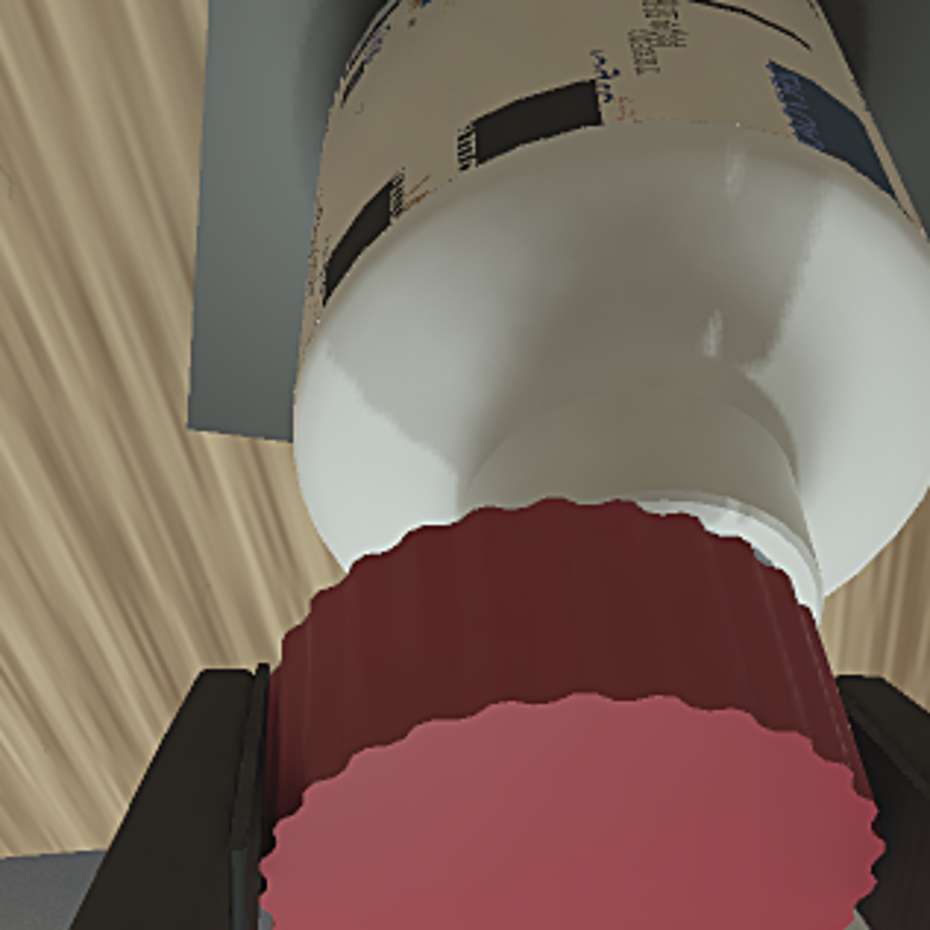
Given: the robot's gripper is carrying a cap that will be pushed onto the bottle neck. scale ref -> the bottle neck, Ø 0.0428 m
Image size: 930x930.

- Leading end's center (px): (537, 706)
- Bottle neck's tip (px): (639, 630)
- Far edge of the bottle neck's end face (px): (646, 735)
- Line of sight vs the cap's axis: 50 degrees
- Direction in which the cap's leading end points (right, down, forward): [0.03, -0.75, 0.66]
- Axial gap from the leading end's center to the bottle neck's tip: 32.7 mm
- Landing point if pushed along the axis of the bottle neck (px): (522, 478)
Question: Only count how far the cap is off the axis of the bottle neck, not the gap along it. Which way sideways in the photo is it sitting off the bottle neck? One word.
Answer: left
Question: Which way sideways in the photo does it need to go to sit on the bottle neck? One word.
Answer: right
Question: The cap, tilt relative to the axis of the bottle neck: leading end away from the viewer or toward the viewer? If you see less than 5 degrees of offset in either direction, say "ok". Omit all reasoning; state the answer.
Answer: ok
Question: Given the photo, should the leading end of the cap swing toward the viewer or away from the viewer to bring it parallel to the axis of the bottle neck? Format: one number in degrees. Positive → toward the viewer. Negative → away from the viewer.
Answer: 0
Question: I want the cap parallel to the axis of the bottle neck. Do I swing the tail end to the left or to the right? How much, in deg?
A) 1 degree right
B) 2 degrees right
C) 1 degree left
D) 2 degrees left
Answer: D
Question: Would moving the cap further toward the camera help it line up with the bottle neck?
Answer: No
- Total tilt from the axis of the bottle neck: 2 degrees
